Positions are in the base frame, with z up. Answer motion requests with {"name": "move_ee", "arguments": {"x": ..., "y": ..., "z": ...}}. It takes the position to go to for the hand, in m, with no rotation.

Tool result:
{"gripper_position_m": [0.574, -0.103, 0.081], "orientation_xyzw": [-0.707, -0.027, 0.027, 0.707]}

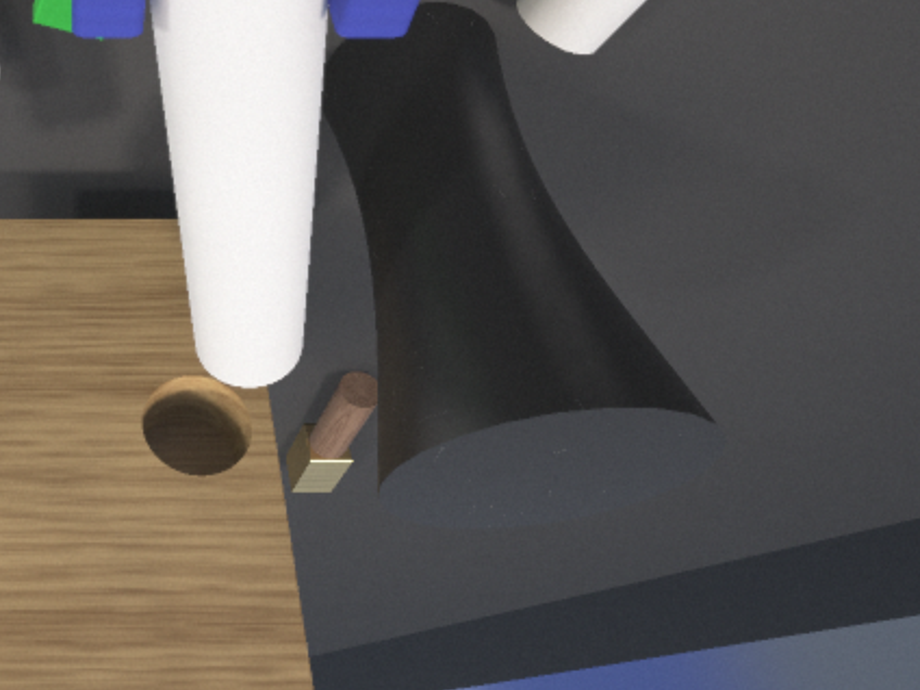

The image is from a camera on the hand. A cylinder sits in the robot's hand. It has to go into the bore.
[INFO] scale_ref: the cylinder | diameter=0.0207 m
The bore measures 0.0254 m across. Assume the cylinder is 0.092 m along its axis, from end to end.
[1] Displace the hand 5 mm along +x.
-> {"name": "move_ee", "arguments": {"x": 0.579, "y": -0.103, "z": 0.081}}
